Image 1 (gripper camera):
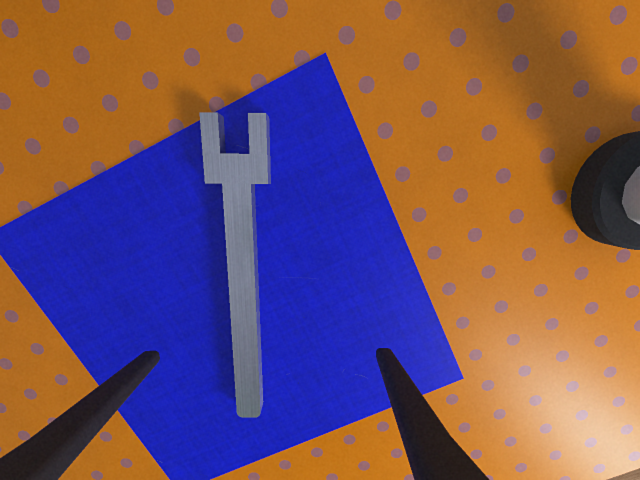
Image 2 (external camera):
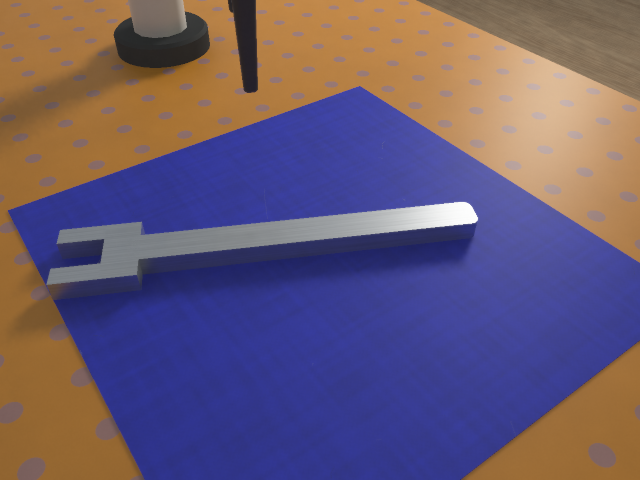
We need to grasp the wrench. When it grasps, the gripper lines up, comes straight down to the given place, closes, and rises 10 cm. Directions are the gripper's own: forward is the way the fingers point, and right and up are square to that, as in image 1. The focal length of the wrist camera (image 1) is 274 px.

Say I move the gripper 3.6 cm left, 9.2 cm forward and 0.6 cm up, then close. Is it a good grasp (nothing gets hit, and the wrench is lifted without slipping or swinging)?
No

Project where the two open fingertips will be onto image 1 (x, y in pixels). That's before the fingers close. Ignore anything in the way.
(180, 275) and (305, 273)

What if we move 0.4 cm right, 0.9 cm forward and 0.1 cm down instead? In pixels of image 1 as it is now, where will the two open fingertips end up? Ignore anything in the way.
(180, 345) and (381, 342)

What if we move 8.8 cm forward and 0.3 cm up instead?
(225, 280) and (352, 278)
